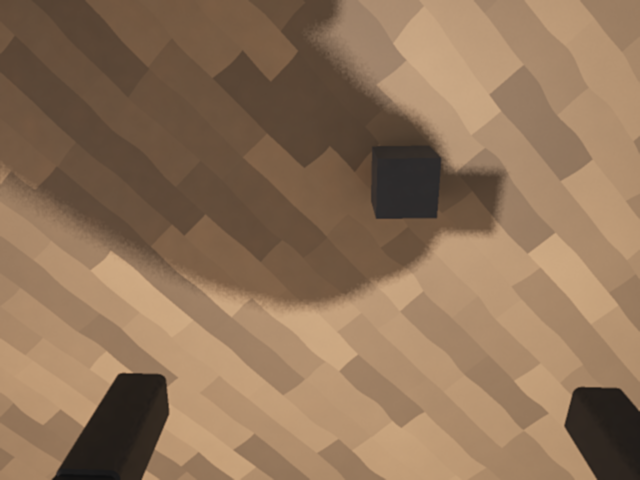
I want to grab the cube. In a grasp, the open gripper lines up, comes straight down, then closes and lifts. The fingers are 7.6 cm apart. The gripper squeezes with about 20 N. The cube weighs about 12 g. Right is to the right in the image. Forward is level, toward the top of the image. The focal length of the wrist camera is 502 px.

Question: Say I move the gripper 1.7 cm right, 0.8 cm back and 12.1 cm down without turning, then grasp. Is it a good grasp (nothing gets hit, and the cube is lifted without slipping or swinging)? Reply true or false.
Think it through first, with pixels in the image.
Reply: Open fingertips: (296, 221) and (476, 227)
Their height above the table: 1.0 cm
Way in: clear.
Between the pads: nothing. They close 0.3 cm to the side of it.
Answer: false
